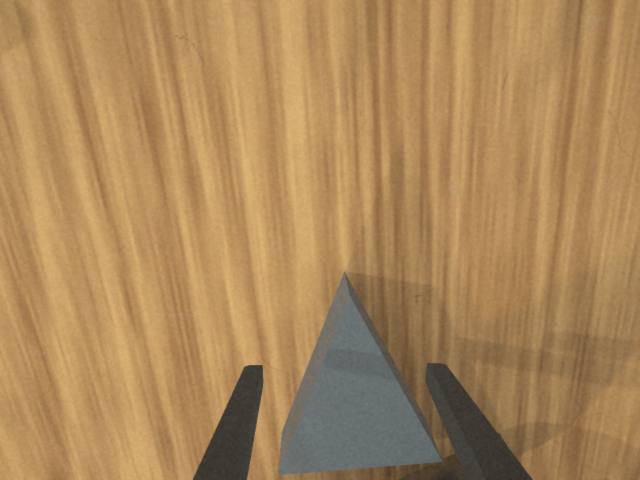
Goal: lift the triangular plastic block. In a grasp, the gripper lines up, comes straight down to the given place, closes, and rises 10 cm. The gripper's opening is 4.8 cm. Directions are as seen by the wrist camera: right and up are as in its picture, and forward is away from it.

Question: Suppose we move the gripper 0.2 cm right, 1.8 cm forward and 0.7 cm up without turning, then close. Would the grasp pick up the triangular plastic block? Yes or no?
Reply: Yes

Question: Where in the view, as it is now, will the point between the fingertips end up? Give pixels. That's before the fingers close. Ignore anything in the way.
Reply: (348, 332)

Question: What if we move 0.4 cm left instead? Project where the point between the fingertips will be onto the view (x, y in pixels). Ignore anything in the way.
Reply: (331, 372)

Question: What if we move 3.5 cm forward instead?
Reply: (339, 341)

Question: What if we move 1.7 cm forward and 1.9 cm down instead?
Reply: (341, 412)

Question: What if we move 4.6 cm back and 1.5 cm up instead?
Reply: (361, 378)

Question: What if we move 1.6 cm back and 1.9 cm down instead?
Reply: (349, 468)
